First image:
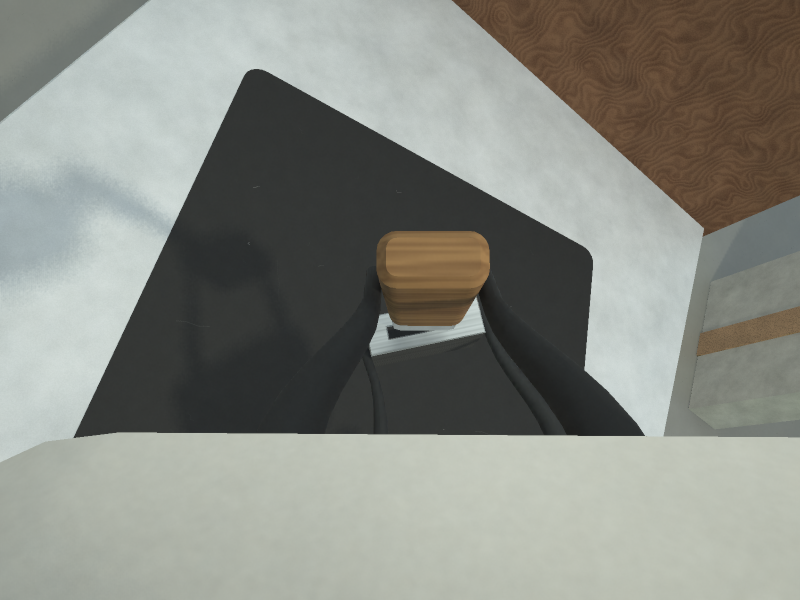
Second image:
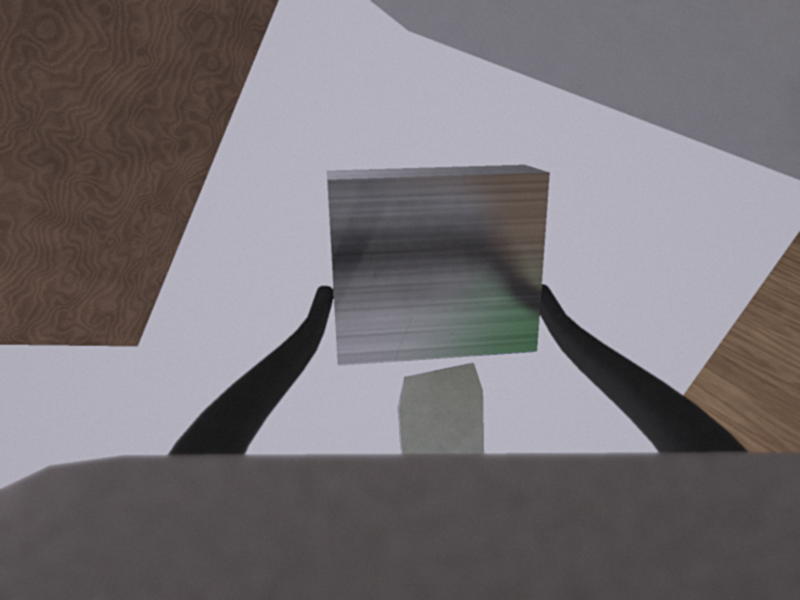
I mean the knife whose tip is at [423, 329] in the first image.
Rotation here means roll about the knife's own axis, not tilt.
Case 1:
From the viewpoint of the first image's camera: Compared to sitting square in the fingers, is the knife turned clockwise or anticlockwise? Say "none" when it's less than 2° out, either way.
none
